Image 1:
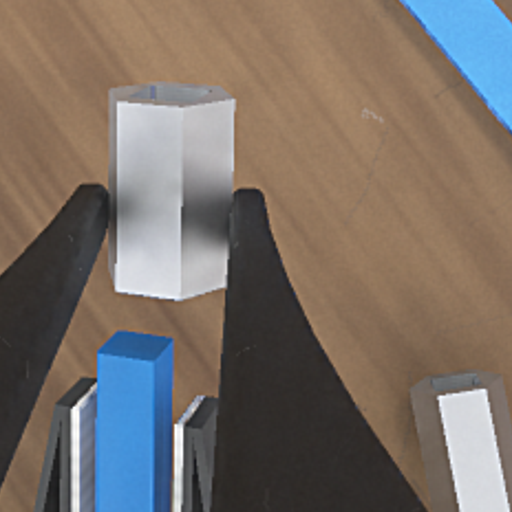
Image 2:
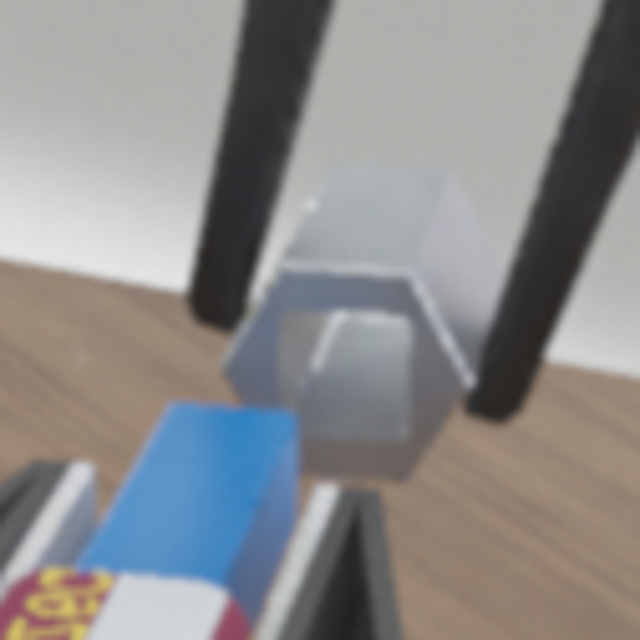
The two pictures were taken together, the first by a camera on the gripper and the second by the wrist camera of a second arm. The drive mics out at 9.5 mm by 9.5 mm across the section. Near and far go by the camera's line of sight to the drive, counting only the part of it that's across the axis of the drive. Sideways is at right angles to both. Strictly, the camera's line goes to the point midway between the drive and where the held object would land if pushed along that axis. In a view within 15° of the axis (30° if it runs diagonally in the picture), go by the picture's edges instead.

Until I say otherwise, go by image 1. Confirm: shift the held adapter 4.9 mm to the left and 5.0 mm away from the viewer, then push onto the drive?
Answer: Yes. It's already straight, so go ahead.
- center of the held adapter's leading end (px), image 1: (168, 278)
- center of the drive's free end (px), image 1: (135, 345)
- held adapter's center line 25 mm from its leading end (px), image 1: (170, 114)
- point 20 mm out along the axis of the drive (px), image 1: (136, 220)
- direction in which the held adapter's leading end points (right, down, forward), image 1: [-0.01, 0.99, 0.12]
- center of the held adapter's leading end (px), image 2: (344, 376)
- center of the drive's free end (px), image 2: (232, 469)
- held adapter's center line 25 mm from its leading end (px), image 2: (386, 275)
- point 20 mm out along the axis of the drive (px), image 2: (277, 375)
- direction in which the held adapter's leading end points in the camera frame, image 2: [-0.12, 0.52, -0.85]
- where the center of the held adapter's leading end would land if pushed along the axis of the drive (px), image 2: (319, 437)
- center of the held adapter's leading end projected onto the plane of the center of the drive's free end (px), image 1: (167, 359)
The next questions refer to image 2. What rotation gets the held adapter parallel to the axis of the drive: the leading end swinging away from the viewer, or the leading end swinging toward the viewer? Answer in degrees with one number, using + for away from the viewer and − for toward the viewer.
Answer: 0
